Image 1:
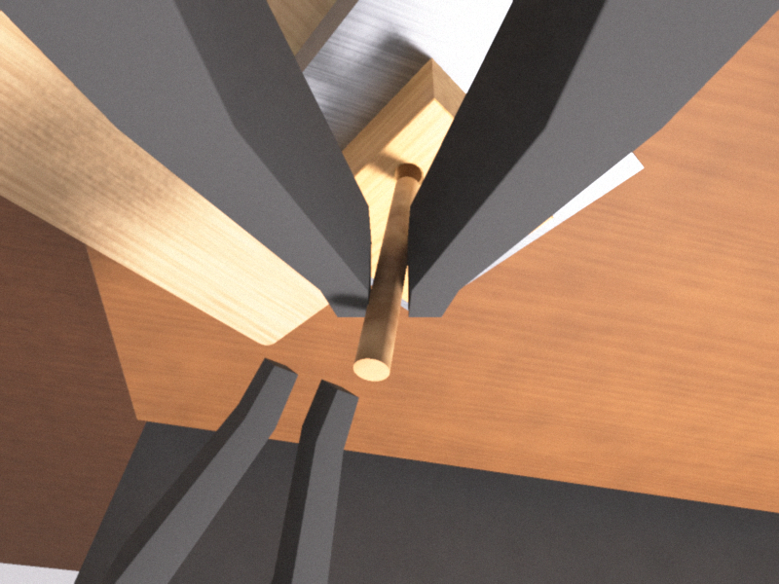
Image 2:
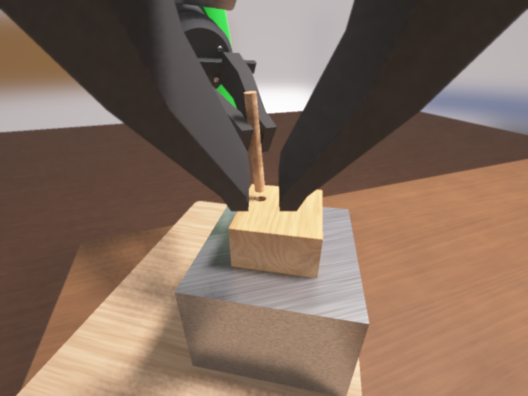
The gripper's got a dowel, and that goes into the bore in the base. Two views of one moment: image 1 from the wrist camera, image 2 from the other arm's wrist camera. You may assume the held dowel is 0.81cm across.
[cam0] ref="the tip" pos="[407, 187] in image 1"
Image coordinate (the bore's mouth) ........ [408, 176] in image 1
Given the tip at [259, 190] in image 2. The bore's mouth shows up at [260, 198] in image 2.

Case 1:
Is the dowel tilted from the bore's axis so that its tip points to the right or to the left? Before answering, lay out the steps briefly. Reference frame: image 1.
Tip at [407, 187]
50 mm back along its center line: [386, 294]
If it were straight, that would be at [404, 295]
The difference has a component of 17.9 px to the left
At about 3.94 px/mm, that's 17.9 / 3.94 = 4.5 mm
Its rear end leans asin(4.5 / 50) = 5° that way, so its tip points to the right
Answer: right

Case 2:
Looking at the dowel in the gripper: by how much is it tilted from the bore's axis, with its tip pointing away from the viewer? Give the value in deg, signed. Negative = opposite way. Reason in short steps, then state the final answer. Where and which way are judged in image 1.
Tip at [407, 187]
50 mm back along its center line: [386, 294]
If it were straight, that would be at [404, 295]
The difference has a component of 0.0 px away from the viewer
At about 2.78 px/mm, that's 0.0 / 2.78 = 0.0 mm
Its rear end leans asin(0.0 / 50) = 0° that way
Answer: 0

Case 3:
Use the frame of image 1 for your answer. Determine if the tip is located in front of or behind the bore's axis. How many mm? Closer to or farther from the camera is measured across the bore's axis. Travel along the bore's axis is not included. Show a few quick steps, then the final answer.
Image 1: tip at [407, 187], bore at [408, 176]
Image 2: tip at [259, 190], bore at [260, 198]
Let g be the gap along the axis, d the offset away from image 1's camera, and s the offset to the right in image 1
s ≈ -0.2 mm
In image 1 it looks 3.7 mm out along the axis: 0.52 g + 0.86 d = 3.7
In image 2 it looks 6.6 mm out along the axis: 0.87 g - 0.42 d + 0.25 s = 6.6
Solving: g = 7.5 mm, d = -0.2 mm
Answer: in front, 0.2 mm
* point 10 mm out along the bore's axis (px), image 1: [407, 192]
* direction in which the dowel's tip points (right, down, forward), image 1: [0.13, -0.70, 0.70]
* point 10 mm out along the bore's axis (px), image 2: [260, 187]
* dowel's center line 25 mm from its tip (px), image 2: [257, 161]
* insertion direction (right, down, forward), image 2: [0.00, 0.87, 0.49]
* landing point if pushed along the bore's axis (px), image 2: [259, 198]
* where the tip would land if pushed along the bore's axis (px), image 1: [407, 175]
